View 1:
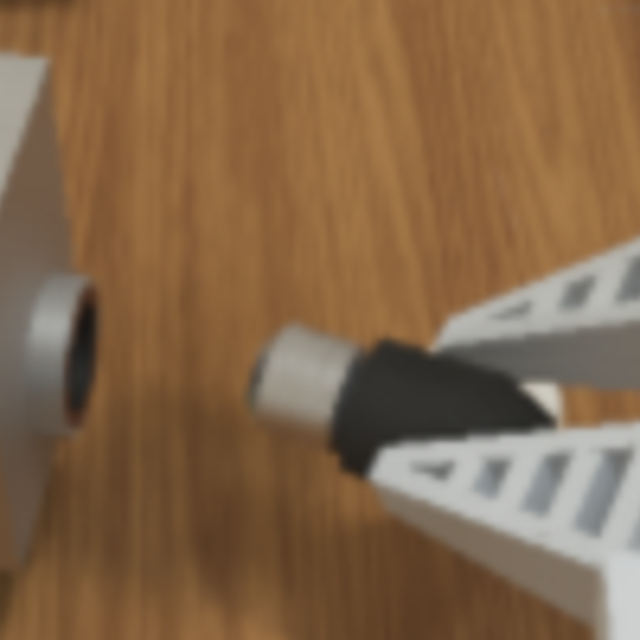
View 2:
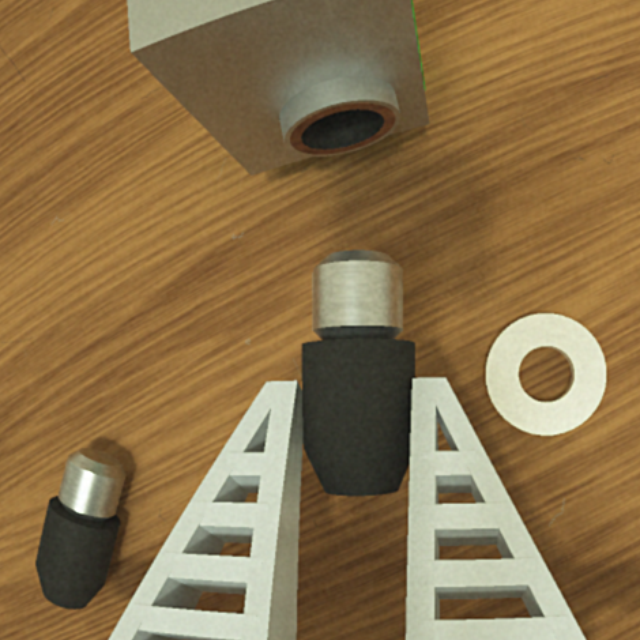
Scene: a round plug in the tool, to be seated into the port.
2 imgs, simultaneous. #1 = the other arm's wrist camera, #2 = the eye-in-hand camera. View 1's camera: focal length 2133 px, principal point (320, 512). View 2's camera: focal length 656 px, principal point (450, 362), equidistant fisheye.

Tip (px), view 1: (263, 373)
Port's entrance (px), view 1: (82, 357)
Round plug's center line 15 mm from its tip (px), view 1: (373, 407)
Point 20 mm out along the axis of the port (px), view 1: (234, 376)
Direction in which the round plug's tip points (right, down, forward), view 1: [-0.92, -0.30, 0.23]
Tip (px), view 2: (357, 257)
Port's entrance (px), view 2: (342, 130)
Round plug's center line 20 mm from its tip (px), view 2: (358, 382)
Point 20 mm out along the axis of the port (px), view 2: (368, 234)
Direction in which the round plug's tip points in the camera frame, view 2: [-0.02, -1.00, 0.06]
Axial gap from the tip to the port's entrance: 24 mm
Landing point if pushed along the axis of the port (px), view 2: (326, 124)
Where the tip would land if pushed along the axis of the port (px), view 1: (76, 349)
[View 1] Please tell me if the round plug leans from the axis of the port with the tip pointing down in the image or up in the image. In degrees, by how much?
10° up
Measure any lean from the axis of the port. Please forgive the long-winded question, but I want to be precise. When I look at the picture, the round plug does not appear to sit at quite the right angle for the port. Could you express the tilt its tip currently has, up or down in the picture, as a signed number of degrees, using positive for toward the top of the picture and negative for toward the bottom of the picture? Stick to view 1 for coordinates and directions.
+10°
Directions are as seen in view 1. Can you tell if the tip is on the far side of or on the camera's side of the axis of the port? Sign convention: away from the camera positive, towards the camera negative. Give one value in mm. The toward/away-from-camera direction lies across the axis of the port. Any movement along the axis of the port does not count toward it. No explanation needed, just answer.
-4
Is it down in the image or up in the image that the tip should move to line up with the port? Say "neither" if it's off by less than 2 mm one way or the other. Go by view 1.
neither
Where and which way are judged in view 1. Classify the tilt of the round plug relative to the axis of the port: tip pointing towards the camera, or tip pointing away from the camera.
Away
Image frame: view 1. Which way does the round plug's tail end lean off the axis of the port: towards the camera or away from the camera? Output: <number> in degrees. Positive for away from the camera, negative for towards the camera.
-9
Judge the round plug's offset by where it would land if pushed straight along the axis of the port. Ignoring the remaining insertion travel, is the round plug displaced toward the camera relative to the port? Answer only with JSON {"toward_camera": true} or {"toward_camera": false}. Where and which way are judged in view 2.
{"toward_camera": true}
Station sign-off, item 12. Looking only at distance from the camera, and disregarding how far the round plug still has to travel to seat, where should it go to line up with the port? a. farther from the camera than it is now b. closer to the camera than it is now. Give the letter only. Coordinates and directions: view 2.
a
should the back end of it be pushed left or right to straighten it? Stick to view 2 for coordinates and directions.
right
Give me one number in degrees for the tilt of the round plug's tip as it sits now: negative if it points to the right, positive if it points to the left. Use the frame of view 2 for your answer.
-13°
